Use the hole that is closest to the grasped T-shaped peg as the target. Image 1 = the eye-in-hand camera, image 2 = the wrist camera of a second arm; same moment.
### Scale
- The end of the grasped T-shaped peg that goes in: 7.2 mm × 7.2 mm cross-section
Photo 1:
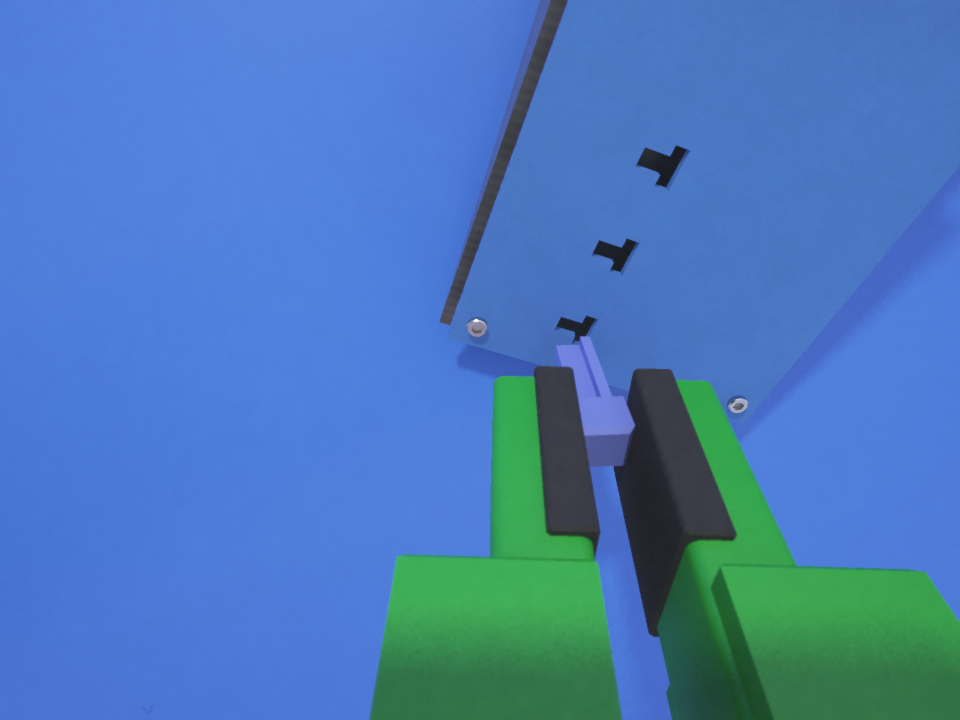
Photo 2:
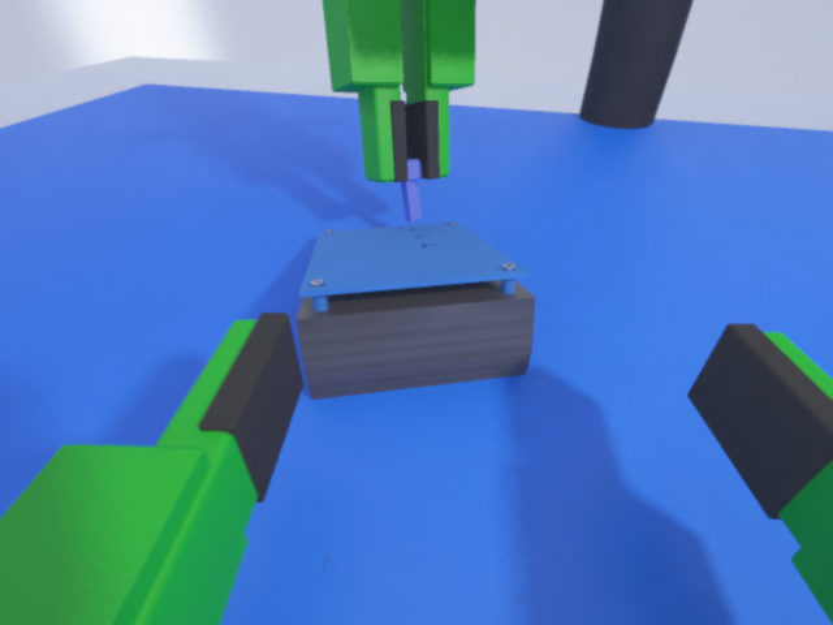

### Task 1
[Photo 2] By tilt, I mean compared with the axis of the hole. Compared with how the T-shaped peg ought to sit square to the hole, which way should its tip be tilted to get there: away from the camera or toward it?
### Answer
Toward it
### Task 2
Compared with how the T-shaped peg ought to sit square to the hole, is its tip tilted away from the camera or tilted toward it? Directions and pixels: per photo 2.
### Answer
Away from the camera
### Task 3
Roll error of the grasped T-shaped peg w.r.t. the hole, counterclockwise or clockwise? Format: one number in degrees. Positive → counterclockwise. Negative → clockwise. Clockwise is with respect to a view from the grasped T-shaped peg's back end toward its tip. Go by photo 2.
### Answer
18
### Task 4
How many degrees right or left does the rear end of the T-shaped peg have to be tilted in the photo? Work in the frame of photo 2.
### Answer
5° right.
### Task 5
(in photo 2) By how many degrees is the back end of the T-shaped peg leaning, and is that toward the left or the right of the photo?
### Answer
5°, toward the left.
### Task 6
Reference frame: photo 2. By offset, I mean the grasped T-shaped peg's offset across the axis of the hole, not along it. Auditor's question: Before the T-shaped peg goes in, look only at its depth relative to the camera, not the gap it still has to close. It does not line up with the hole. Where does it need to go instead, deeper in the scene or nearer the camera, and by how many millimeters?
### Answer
Nearer the camera, 2.8 mm
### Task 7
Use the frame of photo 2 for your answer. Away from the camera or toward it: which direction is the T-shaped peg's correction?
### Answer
Toward the camera.
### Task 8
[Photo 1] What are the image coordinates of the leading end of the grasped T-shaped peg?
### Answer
(571, 349)
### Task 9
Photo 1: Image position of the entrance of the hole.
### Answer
(574, 328)
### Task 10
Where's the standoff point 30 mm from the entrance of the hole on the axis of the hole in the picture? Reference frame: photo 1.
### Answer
(590, 419)
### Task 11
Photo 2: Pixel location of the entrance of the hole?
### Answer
(416, 229)
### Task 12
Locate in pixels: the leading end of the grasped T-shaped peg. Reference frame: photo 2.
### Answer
(414, 220)
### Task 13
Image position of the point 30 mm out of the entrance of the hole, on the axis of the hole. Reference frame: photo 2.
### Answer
(413, 170)
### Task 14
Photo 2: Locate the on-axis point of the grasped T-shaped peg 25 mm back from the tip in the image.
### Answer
(408, 171)
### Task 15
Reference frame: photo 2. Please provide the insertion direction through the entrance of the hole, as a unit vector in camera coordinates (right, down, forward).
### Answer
[0.04, 0.92, 0.38]
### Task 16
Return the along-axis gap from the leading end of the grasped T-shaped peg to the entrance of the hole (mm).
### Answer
4.4 mm
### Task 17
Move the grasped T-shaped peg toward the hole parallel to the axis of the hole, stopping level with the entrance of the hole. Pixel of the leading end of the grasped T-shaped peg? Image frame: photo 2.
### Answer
(415, 228)
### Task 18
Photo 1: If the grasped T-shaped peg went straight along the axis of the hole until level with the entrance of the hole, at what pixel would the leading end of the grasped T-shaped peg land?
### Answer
(569, 338)
